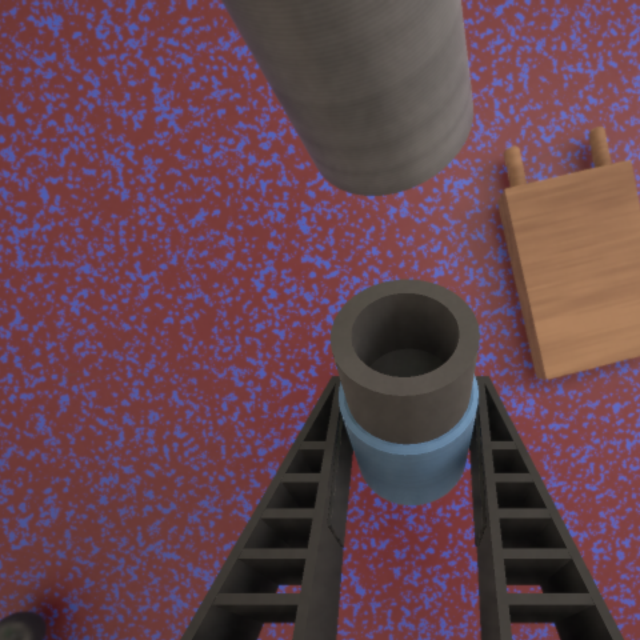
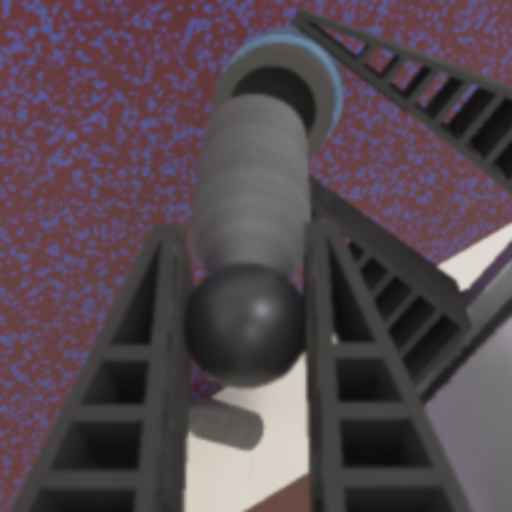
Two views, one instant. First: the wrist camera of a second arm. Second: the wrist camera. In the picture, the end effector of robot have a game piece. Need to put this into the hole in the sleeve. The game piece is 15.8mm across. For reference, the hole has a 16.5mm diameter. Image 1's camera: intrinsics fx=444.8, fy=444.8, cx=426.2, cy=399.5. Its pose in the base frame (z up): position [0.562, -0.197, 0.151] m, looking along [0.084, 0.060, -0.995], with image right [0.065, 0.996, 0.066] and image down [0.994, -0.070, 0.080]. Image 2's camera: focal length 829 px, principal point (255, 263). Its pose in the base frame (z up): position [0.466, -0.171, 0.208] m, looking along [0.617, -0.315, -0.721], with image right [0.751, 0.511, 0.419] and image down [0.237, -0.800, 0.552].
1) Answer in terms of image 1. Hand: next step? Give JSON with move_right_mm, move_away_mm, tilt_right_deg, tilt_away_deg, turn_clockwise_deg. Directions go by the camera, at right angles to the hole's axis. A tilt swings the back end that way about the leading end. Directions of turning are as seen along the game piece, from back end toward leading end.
{"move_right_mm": 0.2, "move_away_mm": 0.1, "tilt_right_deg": 13, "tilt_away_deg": 14, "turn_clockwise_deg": 0}
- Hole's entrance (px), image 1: (405, 332)
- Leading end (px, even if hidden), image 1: (390, 129)
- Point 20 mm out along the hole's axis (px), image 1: (398, 218)
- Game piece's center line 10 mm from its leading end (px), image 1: (352, 14)
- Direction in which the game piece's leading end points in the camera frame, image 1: [0.20, 0.27, 0.94]
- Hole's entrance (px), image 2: (272, 110)
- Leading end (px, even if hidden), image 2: (254, 140)
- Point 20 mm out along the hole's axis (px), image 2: (261, 128)
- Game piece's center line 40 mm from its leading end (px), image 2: (246, 309)
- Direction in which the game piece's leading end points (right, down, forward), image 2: [0.02, -0.60, 0.80]
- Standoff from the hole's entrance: 29.9 mm
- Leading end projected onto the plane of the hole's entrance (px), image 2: (272, 112)
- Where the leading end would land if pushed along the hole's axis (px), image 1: (403, 333)
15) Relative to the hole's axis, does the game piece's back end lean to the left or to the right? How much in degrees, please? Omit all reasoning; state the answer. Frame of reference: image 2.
Right, 5°
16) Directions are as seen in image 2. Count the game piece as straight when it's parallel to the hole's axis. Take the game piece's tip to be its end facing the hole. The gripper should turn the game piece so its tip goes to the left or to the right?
So the tip goes to the right.
